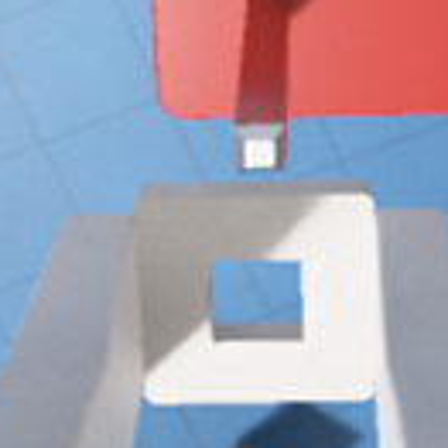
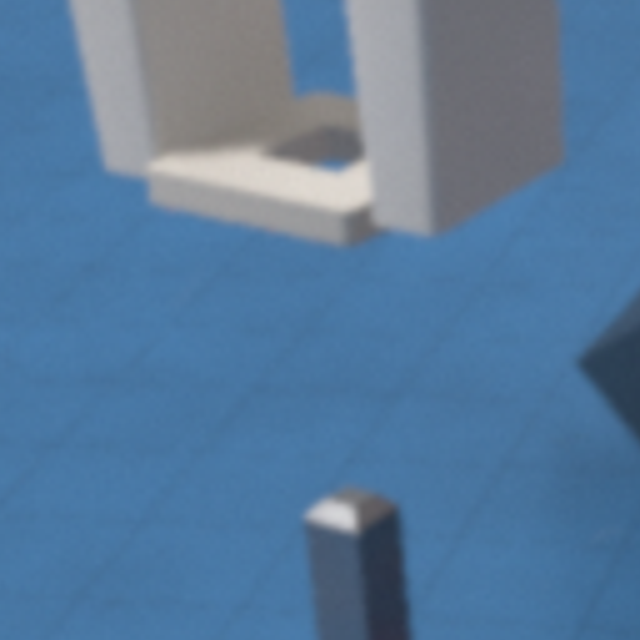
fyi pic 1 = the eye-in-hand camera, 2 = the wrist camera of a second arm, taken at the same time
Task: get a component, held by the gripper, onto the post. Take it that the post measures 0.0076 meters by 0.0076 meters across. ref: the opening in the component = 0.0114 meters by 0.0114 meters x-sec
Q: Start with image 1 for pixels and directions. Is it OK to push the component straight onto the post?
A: No. Shift the component 1.5 mm away from the viewer. Then slide it straight on.

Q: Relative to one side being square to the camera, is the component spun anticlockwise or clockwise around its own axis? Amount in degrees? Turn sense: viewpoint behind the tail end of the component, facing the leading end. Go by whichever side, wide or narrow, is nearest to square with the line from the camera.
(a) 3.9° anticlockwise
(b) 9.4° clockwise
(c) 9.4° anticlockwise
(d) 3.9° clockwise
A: a
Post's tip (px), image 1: (259, 154)
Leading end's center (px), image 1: (257, 282)
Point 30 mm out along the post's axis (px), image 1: (252, 263)
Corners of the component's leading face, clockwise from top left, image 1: (136, 182), (370, 177), (373, 378), (149, 382)
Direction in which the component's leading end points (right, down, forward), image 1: [0.01, -0.30, 0.95]
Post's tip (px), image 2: (350, 496)
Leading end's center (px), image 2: (334, 184)
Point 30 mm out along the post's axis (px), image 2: (325, 245)
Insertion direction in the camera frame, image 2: [0.04, 0.93, 0.38]
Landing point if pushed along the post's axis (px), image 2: (364, 493)
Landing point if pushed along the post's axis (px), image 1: (265, 145)

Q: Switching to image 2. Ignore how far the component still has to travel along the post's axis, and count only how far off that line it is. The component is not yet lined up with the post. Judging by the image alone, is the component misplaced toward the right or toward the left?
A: Toward the right

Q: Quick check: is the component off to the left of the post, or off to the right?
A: It's off to the right.
